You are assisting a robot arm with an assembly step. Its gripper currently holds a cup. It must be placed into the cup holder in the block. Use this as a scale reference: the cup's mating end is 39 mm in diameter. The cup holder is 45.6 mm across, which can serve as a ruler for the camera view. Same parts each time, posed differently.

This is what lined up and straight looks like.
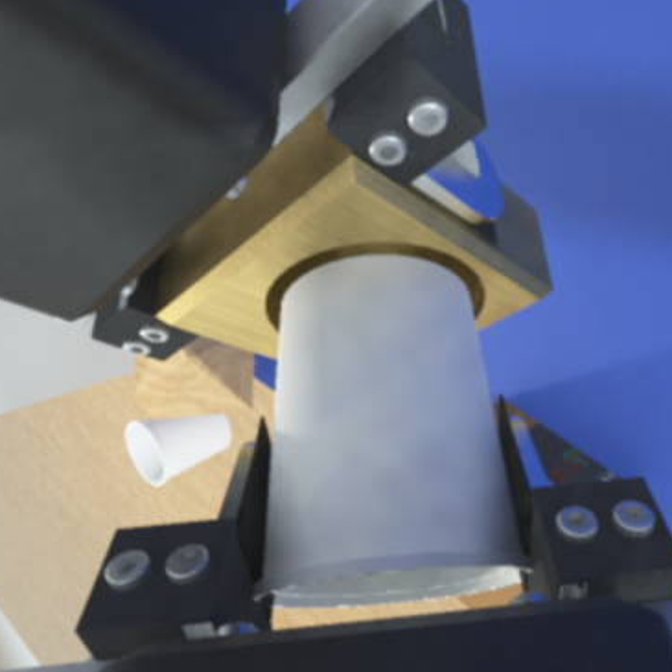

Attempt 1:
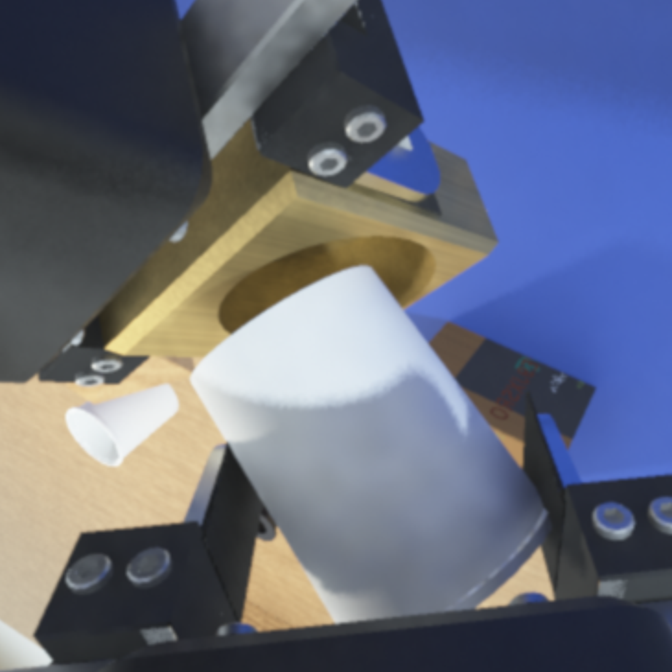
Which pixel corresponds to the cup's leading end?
(285, 326)
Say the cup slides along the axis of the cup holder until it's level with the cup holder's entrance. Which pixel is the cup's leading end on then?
(276, 292)
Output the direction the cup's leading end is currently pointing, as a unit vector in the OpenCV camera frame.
[-0.56, -0.83, 0.00]
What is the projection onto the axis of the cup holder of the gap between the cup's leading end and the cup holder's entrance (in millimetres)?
7

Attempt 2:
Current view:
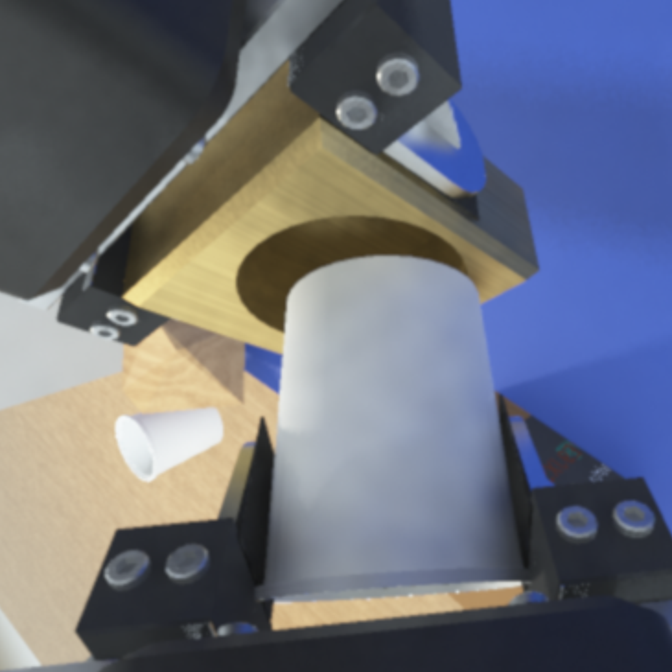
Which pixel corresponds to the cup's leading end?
(384, 307)
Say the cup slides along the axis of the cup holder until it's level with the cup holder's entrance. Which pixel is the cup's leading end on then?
(383, 300)
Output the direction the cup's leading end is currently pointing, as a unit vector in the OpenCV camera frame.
[-0.06, -0.93, 0.37]
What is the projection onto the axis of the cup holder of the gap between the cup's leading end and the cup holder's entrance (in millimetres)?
2
